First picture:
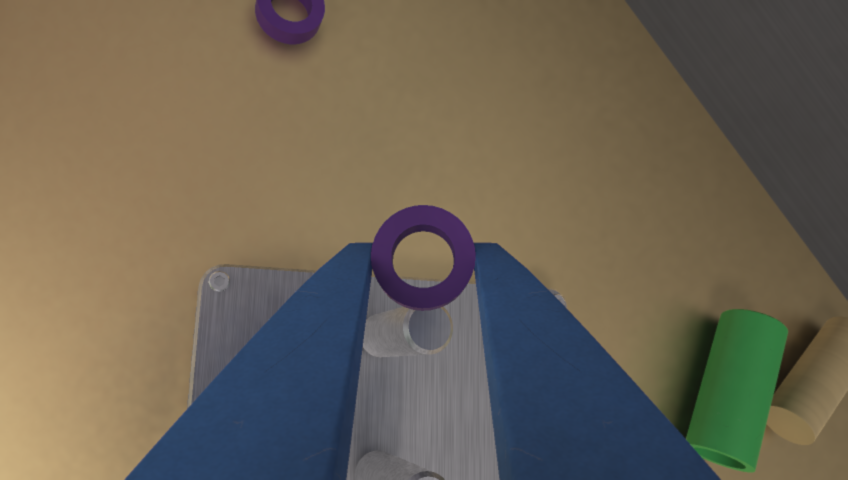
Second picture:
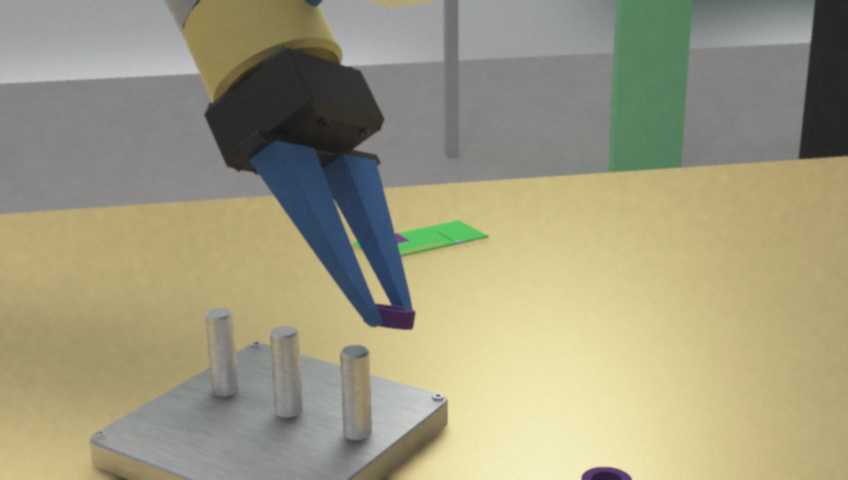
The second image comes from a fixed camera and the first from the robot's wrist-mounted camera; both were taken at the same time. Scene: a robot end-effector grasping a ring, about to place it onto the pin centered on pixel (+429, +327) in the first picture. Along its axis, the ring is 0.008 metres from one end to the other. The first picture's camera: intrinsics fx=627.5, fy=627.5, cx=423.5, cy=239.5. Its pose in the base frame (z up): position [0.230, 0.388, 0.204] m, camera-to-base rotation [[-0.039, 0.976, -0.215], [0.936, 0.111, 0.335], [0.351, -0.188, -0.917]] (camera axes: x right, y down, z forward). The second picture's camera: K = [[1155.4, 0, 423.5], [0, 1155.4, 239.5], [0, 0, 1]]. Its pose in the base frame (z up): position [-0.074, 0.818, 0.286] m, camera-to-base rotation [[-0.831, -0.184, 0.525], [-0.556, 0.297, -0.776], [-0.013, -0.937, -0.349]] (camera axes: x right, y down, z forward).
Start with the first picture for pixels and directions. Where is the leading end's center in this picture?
[423, 261]
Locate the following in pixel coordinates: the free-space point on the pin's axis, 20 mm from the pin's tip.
[462, 321]
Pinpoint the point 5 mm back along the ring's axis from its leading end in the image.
[423, 257]
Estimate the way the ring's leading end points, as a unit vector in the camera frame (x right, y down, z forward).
[0.00, 0.18, 0.98]
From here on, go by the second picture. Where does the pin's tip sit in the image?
[354, 350]
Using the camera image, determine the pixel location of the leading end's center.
[388, 325]
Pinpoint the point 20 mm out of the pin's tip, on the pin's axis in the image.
[353, 309]
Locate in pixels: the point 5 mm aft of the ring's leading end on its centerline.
[389, 314]
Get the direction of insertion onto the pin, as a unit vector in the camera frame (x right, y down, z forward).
[0.01, 0.94, 0.35]
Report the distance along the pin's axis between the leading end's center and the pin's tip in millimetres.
13 mm
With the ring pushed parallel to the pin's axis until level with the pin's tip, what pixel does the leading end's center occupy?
[388, 351]
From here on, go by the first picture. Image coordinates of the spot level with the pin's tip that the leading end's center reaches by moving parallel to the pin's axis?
[405, 269]
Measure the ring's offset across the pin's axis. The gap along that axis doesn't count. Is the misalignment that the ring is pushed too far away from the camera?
No
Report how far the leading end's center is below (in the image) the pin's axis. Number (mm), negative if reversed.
-15
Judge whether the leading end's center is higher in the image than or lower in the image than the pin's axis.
Higher
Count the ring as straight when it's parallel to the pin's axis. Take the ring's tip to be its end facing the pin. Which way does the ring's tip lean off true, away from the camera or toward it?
Away
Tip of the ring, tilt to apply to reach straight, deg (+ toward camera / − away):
20°
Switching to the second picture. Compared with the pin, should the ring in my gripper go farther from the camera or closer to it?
It should go farther from the camera.
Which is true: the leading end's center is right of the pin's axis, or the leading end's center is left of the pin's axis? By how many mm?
Right, 15 mm
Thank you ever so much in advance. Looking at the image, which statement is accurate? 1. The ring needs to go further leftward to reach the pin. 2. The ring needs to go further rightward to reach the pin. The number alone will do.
1
